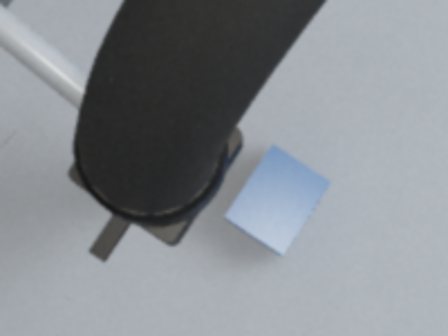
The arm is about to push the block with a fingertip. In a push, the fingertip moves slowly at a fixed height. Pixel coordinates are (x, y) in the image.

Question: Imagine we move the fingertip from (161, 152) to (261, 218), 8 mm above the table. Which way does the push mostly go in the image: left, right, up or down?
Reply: right

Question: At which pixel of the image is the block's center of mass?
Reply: (277, 200)

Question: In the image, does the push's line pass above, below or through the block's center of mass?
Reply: Below it

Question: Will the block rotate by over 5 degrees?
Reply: Yes
